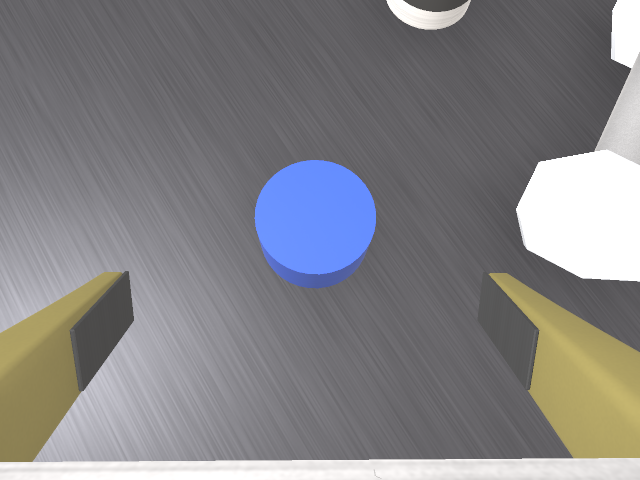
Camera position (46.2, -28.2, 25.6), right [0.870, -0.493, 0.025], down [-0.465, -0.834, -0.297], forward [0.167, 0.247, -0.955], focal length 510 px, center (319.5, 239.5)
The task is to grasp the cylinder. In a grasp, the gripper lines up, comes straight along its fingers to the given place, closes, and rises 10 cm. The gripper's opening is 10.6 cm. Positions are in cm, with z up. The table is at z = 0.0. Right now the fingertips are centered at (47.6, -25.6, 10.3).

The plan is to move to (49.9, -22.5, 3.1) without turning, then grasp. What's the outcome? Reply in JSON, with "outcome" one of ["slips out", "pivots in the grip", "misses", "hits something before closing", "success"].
{"outcome": "slips out"}

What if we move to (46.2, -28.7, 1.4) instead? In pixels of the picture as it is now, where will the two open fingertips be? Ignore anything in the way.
(194, 407) and (429, 406)
